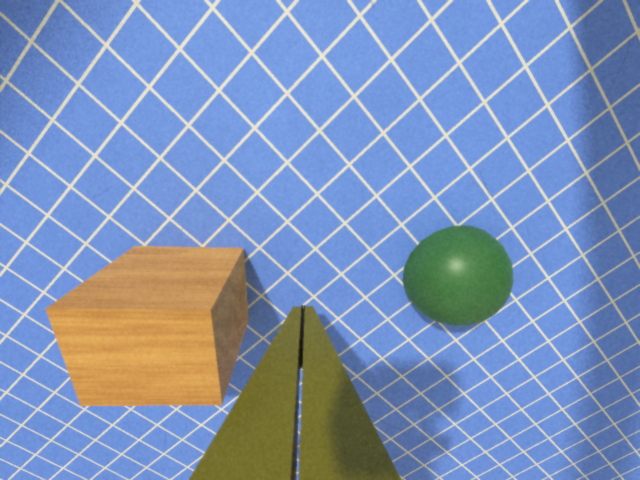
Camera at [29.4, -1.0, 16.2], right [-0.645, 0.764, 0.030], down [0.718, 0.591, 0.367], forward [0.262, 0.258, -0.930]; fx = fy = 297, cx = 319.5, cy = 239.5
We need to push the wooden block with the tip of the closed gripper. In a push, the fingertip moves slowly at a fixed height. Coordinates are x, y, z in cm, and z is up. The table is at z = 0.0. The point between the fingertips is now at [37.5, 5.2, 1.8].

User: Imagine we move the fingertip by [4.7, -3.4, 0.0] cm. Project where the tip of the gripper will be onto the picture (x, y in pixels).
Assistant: [208, 334]

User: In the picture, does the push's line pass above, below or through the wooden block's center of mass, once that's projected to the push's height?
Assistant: Below it

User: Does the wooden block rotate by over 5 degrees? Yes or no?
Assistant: Yes

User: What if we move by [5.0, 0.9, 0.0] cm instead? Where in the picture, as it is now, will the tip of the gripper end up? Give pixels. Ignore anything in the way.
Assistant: [265, 372]
